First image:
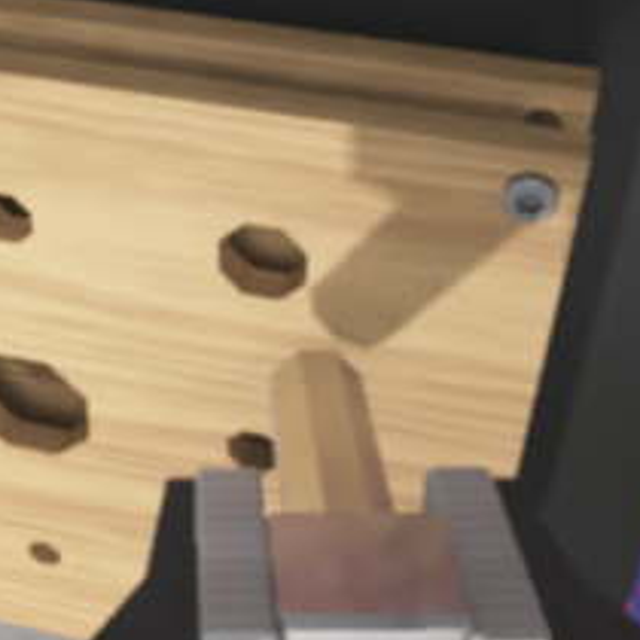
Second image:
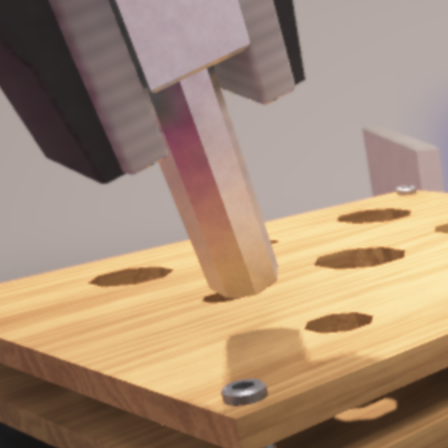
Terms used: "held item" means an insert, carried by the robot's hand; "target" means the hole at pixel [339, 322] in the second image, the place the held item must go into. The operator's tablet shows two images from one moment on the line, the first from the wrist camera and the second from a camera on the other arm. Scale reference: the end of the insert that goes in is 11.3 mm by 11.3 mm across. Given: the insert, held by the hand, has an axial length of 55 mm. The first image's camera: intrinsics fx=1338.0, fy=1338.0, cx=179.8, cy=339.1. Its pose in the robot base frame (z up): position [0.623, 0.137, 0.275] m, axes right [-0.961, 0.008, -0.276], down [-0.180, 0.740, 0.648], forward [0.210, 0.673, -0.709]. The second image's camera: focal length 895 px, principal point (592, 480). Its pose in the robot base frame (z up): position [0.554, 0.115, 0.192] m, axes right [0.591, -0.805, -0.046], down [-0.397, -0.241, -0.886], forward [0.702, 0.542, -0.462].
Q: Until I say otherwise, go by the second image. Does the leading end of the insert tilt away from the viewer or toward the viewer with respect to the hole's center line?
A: away
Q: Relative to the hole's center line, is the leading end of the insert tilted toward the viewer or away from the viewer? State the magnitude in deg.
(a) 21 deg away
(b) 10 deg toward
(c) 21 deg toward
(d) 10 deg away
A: a
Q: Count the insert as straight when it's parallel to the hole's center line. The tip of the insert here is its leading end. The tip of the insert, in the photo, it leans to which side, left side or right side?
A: right
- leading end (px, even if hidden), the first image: (313, 385)
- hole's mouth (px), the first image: (262, 262)
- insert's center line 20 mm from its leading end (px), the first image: (330, 474)
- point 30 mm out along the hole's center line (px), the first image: (199, 427)
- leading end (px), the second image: (245, 280)
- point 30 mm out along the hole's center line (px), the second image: (306, 144)
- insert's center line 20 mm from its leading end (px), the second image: (207, 175)
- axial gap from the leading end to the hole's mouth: 8 mm
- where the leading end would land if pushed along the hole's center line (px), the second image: (256, 327)
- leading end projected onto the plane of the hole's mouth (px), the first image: (327, 343)
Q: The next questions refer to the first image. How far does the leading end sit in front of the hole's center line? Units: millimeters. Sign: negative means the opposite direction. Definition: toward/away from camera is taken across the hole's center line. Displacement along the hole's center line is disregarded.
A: -10
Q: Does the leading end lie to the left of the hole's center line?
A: no
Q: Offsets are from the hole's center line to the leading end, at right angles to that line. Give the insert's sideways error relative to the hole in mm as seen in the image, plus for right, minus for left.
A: +11 mm
